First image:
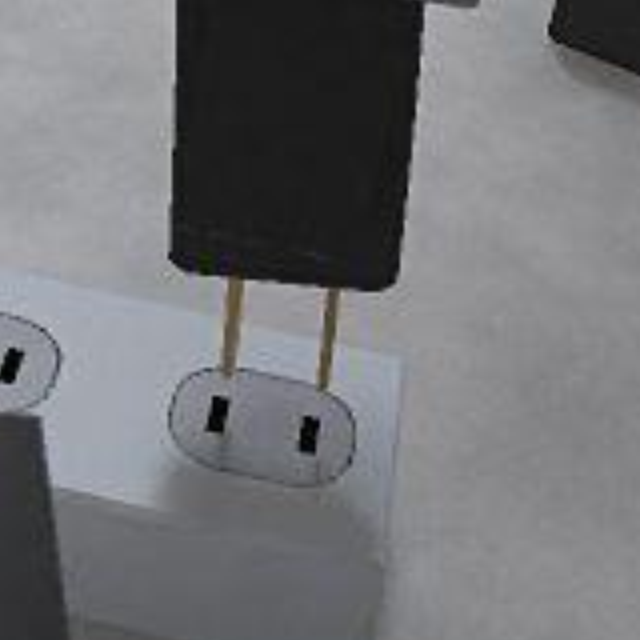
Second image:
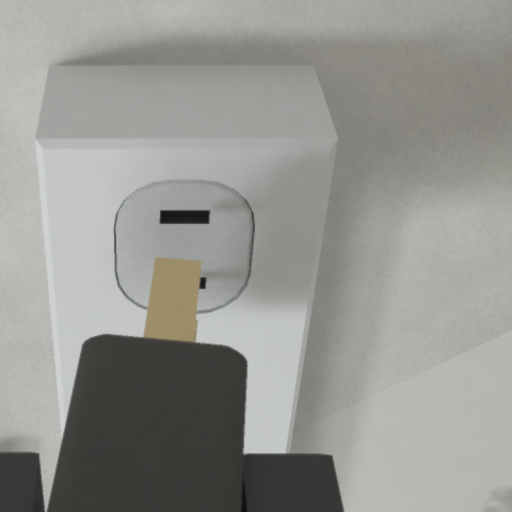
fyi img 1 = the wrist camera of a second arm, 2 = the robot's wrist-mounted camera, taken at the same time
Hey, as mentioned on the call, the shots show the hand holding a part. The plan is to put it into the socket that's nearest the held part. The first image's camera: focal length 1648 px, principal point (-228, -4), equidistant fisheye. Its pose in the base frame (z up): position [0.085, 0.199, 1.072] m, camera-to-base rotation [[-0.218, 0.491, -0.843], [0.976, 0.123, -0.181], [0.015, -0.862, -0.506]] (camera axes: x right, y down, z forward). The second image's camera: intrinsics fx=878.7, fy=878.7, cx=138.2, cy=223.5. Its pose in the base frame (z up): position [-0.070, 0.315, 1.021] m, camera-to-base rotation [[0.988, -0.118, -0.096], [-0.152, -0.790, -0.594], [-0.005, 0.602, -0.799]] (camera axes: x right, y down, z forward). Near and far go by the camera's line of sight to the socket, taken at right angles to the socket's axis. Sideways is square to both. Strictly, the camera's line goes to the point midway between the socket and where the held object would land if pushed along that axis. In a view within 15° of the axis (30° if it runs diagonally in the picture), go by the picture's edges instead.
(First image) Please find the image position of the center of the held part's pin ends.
(276, 371)
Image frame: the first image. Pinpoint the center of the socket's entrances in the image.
(263, 425)
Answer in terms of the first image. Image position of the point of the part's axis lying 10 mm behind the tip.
(282, 307)
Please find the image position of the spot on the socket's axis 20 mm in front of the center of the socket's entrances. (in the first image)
(294, 313)
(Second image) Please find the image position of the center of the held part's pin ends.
(177, 290)
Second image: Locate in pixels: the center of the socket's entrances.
(183, 251)
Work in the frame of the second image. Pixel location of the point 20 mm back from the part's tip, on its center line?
(162, 410)
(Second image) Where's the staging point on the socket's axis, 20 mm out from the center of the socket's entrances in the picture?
(188, 346)
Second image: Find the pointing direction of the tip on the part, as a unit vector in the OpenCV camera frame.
[0.12, -0.70, 0.70]
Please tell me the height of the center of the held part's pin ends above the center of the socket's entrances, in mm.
8.8
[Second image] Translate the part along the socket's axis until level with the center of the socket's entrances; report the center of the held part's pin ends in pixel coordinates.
(175, 251)
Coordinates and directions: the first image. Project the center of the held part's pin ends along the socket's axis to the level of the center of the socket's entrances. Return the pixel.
(263, 419)
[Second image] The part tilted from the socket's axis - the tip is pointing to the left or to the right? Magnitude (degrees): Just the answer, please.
7.4 degrees right
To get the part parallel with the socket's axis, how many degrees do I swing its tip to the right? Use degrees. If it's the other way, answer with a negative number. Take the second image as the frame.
-7.4
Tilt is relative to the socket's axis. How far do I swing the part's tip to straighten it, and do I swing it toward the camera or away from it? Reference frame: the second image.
7.6°, away from the camera
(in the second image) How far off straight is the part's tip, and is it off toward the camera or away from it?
7.6°, toward the camera
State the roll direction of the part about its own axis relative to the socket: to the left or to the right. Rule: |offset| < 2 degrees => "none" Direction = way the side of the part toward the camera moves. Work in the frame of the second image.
none
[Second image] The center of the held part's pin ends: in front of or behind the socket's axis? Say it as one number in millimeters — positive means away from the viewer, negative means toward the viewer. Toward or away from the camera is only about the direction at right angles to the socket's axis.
0.1
